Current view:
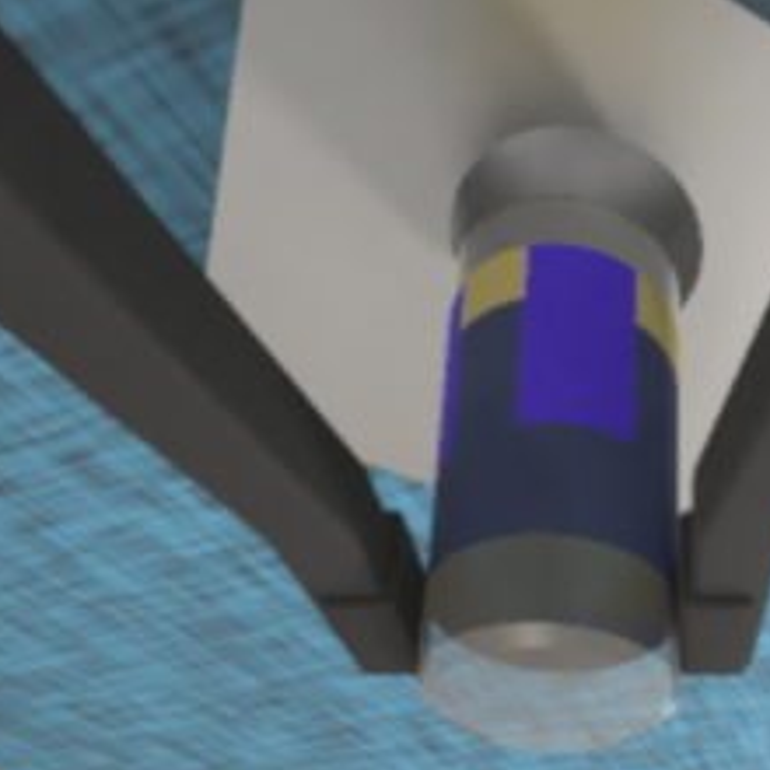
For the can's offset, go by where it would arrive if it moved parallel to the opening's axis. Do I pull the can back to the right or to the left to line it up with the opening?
right
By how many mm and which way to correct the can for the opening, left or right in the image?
1 mm right
